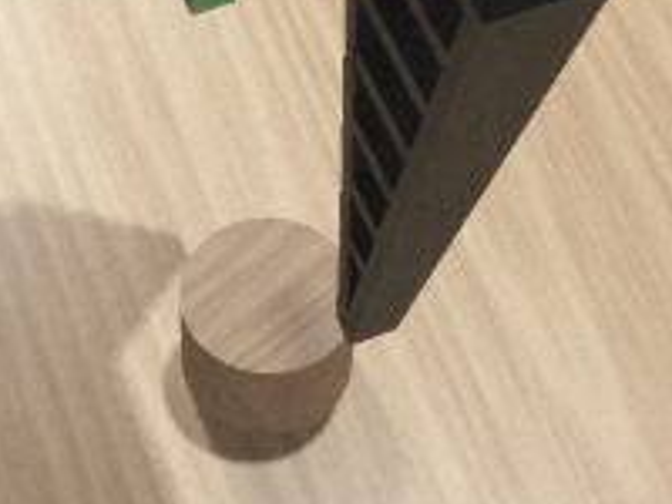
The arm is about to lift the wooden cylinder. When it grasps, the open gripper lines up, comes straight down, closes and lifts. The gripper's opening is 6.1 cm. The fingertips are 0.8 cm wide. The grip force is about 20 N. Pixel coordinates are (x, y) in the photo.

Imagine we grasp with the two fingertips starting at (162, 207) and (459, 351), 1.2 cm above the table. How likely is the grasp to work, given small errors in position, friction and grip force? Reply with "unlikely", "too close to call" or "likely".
too close to call
